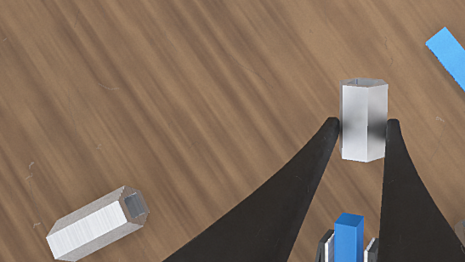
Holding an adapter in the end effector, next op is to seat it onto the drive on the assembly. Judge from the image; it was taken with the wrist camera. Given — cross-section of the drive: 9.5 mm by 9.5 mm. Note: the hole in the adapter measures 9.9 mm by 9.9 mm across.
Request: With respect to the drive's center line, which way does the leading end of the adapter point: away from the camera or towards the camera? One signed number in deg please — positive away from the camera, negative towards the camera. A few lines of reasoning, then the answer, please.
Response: If it were straight, the adapter would be seen about 70° from end-on
It's seen about 70° from end-on
Its rear end leans 70 - 70 = 0°
Answer: 0
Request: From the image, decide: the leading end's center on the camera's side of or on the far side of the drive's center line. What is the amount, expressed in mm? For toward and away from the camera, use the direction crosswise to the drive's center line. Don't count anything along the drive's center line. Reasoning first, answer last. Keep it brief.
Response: Leading end at [362, 153], drive at [349, 219]
Gap along the axis ≈ 29.6 mm
Pushed straight on, it lands at [361, 225]
Its miss has a component of 6.3 px towards the camera
Scale that way ≈ 1.26 px/mm
Offset = 6.3 / 1.26 = 5.0 mm
Answer: Camera's side, 5.0 mm
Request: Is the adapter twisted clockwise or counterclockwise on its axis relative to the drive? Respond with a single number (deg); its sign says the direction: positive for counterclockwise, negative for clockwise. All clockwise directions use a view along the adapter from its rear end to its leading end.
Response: -1
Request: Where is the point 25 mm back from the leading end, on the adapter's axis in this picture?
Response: [363, 90]
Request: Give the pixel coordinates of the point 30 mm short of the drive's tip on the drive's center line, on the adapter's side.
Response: [350, 148]
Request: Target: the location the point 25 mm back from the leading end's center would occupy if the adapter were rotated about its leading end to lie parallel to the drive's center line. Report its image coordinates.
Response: [363, 90]
